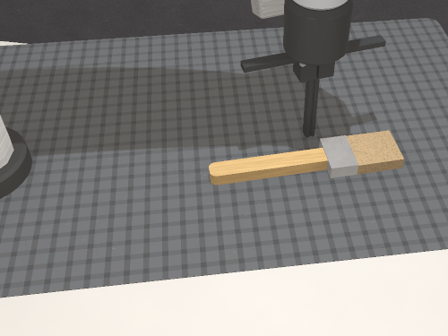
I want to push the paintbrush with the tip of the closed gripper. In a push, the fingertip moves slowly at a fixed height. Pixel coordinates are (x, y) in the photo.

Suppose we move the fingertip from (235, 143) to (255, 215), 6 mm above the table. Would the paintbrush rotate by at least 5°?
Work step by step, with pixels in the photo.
In the photo, it goes mostly down.
The center of mass is at (321, 158).
The push's line passes left of the center of mass.
Pushing down, left of the center of mass, turns it counterclockwise.
Answer: Yes.
